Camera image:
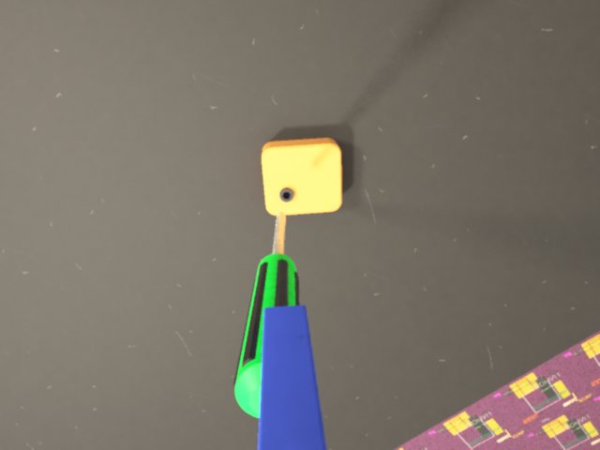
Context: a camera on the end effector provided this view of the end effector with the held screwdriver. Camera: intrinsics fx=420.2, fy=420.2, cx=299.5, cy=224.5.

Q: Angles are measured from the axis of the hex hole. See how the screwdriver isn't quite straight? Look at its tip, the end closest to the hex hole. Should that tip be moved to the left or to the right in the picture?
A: Left

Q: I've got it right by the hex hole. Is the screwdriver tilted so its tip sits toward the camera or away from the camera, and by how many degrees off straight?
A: Tip away from the camera, 9°

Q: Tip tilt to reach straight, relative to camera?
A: 9° toward the camera.

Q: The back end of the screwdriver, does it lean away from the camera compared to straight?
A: No

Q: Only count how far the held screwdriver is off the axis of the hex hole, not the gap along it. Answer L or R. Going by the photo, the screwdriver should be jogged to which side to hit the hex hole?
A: R

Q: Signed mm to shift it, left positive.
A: -3.9 mm
